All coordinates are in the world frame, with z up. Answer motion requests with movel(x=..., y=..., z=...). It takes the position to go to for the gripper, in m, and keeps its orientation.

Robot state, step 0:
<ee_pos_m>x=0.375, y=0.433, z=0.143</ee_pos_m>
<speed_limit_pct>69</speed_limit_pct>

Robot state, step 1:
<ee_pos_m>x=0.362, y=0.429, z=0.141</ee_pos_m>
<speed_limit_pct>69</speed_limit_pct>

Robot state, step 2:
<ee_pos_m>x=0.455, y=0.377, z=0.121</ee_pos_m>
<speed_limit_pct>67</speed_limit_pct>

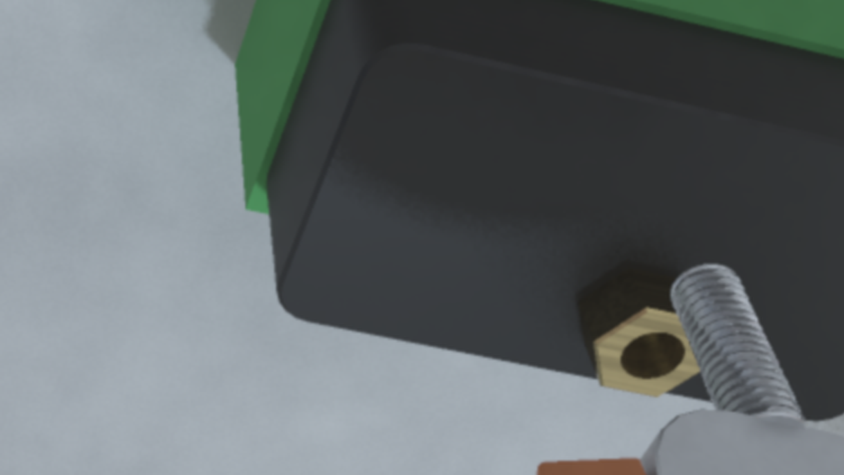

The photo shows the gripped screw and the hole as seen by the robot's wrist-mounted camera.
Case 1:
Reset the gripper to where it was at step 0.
movel(x=0.375, y=0.433, z=0.143)
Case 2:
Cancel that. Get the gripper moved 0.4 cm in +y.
movel(x=0.455, y=0.381, z=0.121)
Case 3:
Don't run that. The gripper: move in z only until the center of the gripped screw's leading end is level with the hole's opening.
movel(x=0.455, y=0.377, z=0.108)
